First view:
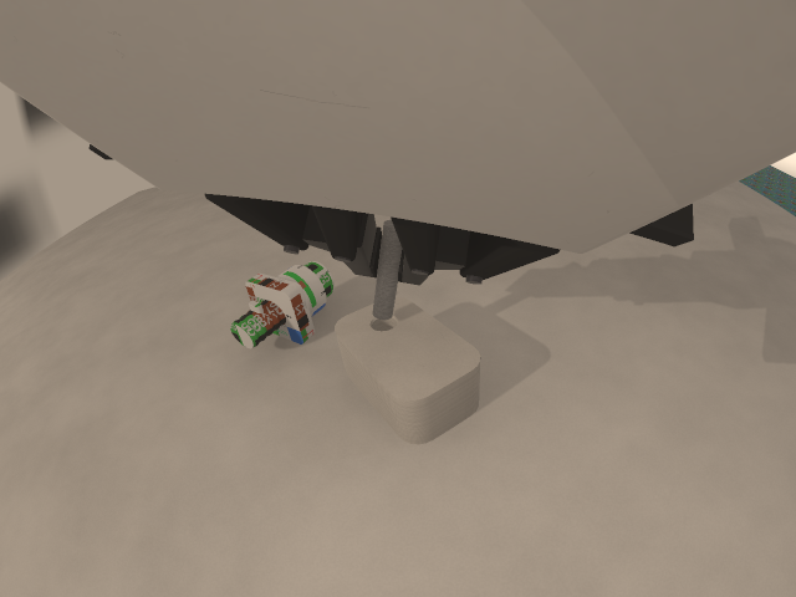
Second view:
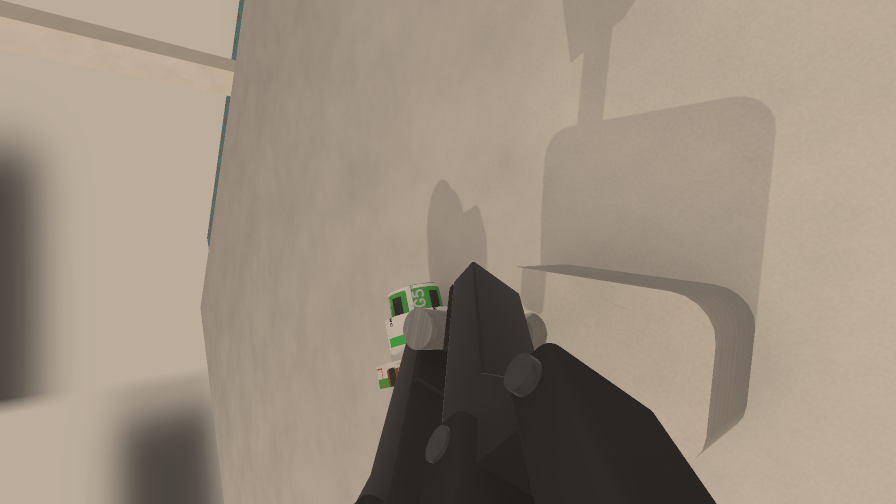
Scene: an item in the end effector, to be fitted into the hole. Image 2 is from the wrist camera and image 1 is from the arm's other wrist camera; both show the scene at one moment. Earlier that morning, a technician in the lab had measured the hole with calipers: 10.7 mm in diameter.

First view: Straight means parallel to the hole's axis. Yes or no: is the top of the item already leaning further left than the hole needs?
no
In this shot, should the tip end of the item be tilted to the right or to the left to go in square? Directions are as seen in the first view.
It should be tilted to the right.
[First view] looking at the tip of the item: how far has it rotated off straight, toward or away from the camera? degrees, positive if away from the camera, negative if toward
+3°
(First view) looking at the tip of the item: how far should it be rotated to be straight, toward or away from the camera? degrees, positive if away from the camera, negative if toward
-3°
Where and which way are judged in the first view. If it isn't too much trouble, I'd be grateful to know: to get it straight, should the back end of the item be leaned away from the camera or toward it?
Away
